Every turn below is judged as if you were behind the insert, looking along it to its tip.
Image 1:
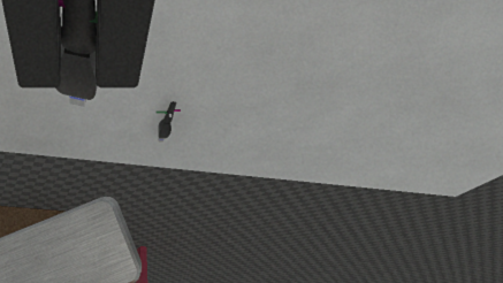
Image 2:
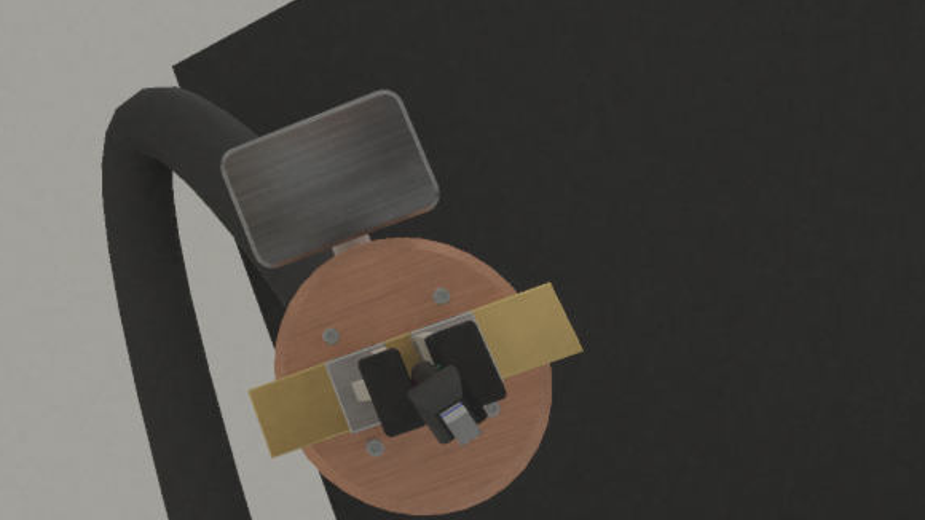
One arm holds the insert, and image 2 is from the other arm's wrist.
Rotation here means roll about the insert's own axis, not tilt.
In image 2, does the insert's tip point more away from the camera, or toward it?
Toward

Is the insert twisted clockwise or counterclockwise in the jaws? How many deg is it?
Clockwise, 12°

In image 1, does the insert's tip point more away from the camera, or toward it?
Away

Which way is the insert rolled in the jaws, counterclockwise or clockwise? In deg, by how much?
Clockwise, 12°
